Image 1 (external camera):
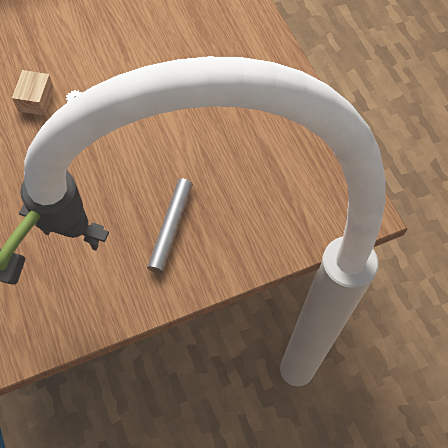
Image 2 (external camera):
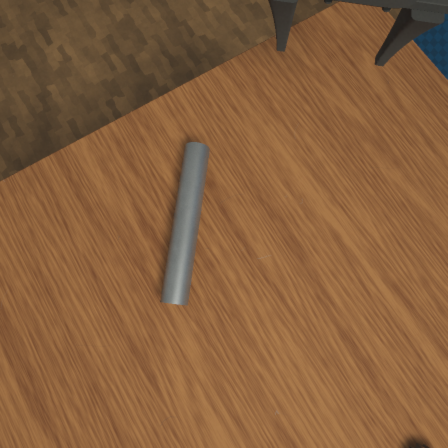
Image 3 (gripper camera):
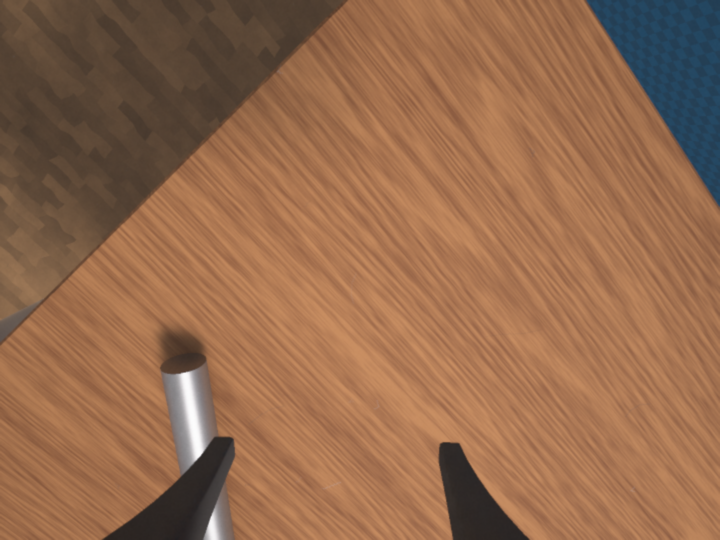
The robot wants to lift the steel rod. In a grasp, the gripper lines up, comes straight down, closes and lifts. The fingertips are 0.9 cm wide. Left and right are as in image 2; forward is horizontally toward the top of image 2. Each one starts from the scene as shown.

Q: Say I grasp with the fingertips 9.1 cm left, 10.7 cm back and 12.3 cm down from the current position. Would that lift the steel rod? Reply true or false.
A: false

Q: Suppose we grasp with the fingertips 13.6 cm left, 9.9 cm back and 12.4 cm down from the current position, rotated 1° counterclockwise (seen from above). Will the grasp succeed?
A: Yes

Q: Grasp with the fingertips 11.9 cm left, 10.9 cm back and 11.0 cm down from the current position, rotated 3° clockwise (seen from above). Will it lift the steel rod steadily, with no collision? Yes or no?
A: No

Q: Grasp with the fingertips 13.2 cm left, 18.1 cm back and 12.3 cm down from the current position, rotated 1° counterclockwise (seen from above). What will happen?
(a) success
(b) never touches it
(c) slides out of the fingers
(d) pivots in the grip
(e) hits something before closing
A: d

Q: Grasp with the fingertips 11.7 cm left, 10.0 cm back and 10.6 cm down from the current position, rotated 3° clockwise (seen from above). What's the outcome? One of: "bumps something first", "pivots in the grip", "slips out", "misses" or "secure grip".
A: misses

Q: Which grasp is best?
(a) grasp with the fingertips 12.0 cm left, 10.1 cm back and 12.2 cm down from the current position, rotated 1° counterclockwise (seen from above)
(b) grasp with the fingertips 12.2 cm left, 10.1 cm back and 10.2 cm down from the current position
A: (a)
